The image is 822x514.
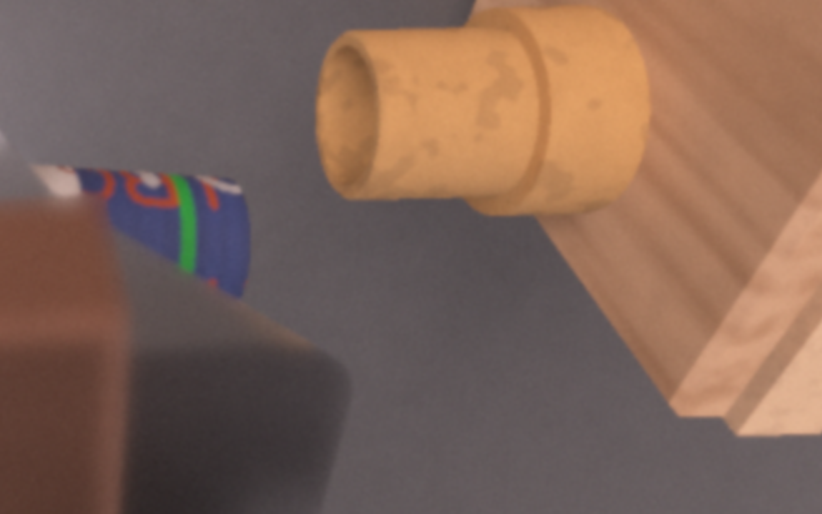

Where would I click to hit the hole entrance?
x=345, y=115

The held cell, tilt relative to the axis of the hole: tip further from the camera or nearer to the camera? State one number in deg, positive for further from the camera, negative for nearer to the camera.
5

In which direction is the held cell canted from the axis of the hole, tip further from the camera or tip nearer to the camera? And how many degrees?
further, 5°

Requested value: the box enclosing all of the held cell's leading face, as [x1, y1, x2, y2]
[201, 178, 254, 319]

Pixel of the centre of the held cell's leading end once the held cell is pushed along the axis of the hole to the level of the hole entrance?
x=368, y=245

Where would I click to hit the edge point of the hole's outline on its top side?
x=343, y=46

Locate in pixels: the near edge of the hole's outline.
x=375, y=110

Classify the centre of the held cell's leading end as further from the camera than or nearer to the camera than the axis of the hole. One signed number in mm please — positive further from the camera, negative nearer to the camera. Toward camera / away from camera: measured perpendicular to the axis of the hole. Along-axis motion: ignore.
-4.8

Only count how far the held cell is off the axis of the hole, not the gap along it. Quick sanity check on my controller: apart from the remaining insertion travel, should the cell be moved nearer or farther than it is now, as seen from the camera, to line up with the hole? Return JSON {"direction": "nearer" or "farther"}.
{"direction": "farther"}
